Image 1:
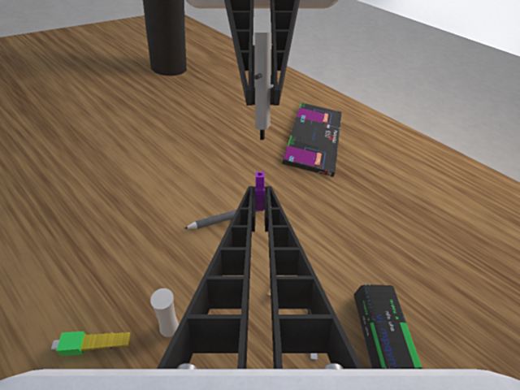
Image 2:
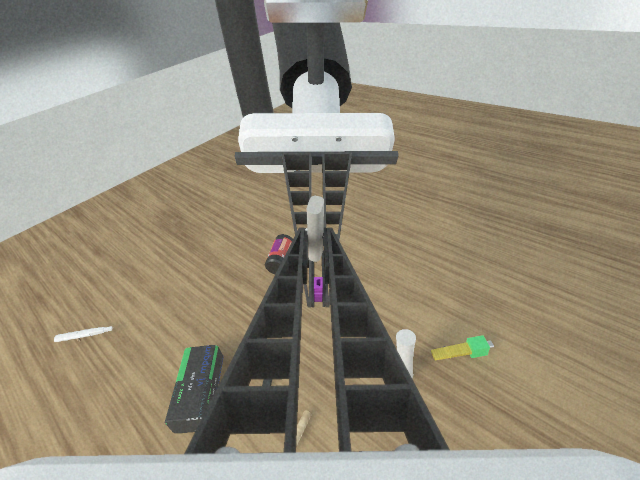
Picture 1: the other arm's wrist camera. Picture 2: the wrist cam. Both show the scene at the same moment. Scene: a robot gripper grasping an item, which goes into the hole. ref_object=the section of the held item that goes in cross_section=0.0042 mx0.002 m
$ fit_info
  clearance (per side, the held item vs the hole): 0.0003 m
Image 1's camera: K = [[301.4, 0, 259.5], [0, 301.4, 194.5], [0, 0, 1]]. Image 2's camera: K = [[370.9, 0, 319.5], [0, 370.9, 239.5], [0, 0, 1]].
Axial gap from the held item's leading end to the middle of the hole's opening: 23 mm
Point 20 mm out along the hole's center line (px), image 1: (259, 141)
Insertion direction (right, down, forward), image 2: [-0.01, 0.53, 0.85]
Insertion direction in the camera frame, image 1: [0.00, 0.88, 0.47]
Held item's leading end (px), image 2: (315, 259)
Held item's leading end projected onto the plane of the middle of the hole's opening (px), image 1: (262, 176)
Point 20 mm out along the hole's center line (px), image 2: (318, 267)

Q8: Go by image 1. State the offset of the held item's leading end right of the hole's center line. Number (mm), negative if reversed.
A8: 1

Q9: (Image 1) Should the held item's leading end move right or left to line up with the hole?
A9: Left
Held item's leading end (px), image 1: (262, 139)
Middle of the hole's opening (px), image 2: (318, 282)
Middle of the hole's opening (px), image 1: (259, 174)

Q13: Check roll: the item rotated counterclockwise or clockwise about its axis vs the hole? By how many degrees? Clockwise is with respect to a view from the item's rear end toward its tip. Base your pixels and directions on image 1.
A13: Unclear from this view: probably between 32° clockwise and 7° counterclockwise. I'd look again from closer, or from another side.
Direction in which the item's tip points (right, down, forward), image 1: [0.00, 0.88, 0.47]
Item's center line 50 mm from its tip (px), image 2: (315, 206)

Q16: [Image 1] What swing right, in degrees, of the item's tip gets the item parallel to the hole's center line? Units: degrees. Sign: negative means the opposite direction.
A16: 0

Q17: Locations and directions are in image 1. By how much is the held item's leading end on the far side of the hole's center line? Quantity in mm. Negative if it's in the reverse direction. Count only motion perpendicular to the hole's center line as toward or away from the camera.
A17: -4
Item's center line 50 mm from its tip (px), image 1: (263, 35)
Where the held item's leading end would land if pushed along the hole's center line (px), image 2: (316, 277)
